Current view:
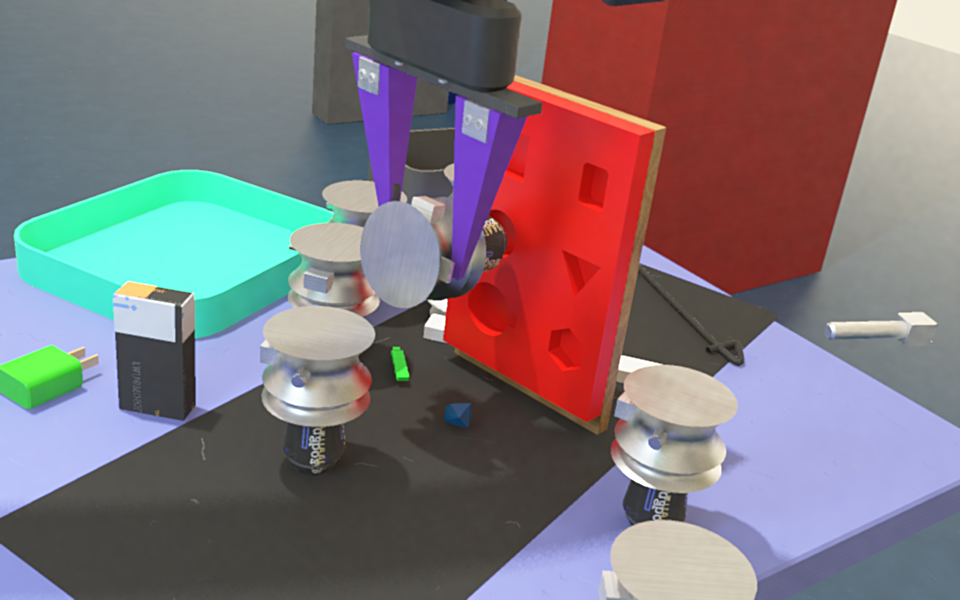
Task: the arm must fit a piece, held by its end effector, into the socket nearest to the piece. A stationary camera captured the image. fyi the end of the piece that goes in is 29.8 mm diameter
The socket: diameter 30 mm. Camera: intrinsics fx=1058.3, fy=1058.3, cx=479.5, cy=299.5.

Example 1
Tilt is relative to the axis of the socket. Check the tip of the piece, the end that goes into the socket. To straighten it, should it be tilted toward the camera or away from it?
Toward the camera
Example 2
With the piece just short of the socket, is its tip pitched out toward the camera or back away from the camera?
Back away from the camera
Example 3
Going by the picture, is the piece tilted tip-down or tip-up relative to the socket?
tip-down
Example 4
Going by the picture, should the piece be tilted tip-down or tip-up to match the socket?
tip-up
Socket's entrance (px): (497, 233)
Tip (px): (493, 241)
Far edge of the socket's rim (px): (481, 239)
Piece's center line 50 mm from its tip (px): (439, 248)
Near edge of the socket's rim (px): (514, 227)
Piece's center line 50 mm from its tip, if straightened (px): (434, 260)
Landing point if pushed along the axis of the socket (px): (500, 238)
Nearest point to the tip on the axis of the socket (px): (490, 235)
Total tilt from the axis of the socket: 9.9°
